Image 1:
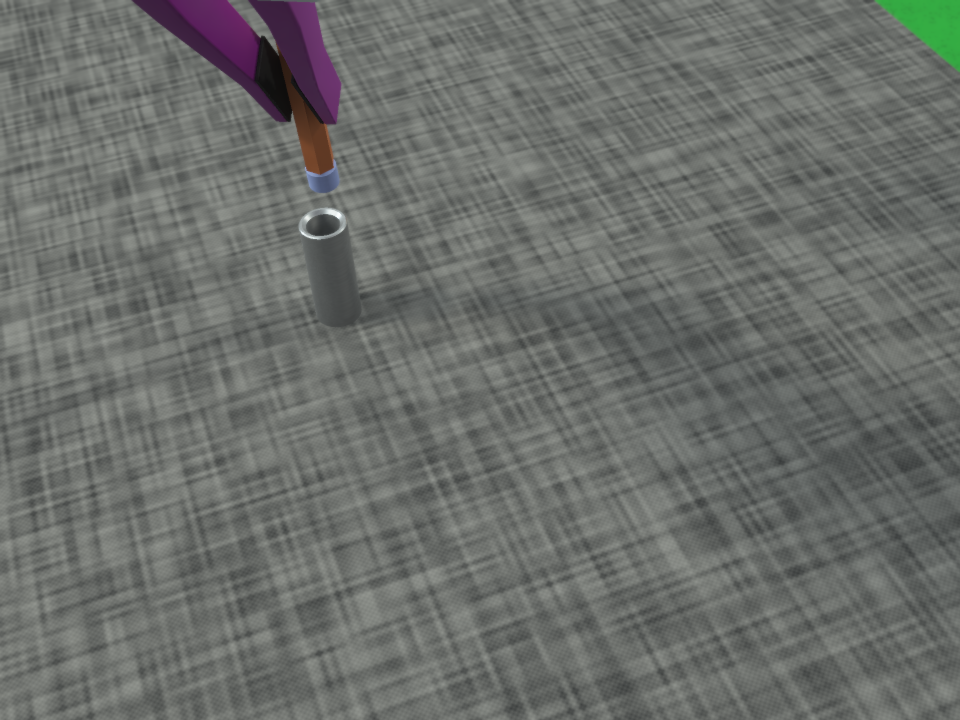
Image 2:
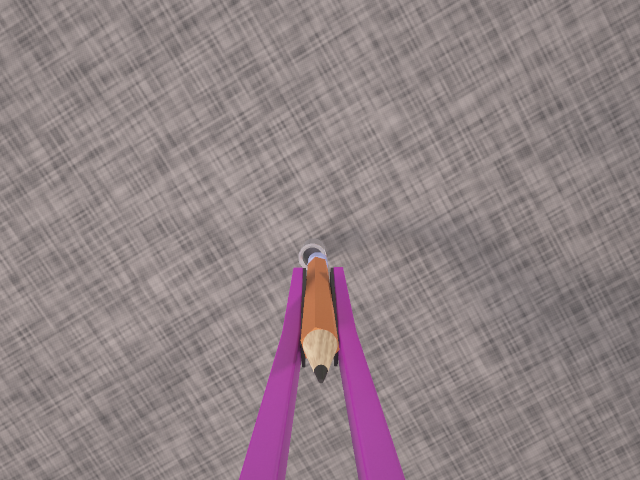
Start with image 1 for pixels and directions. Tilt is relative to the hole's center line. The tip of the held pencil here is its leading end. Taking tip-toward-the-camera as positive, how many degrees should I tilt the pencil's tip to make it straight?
6 degrees

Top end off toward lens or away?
toward

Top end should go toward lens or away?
away

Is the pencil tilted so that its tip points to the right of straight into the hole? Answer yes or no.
yes

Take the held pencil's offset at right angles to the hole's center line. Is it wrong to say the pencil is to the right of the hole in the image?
No
